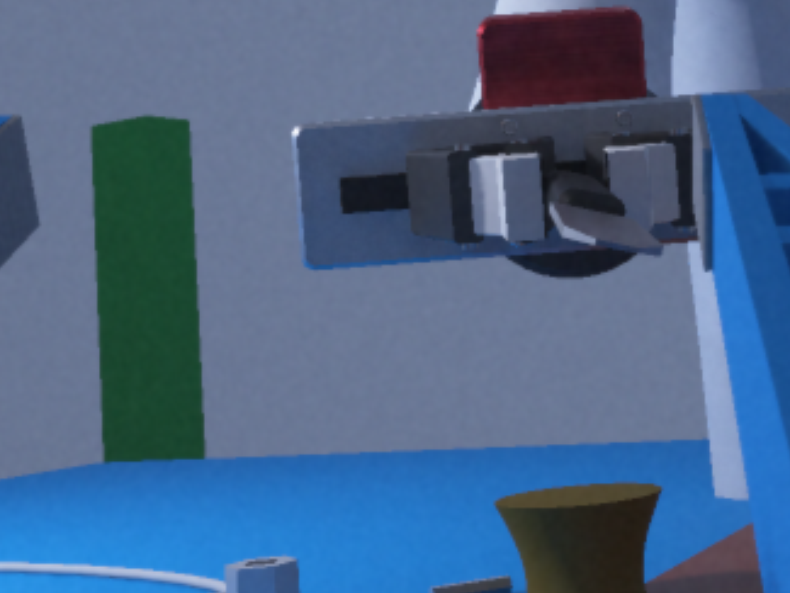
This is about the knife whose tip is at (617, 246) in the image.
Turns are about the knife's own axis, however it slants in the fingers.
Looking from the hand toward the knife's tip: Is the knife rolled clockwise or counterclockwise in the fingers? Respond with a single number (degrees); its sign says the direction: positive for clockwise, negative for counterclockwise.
-15.9
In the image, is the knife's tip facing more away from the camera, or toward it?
toward
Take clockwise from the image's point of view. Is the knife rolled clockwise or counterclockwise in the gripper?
clockwise
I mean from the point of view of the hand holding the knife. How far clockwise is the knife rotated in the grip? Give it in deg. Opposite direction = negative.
-15.9
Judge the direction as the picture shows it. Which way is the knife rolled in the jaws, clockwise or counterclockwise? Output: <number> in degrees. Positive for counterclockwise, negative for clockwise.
-15.9
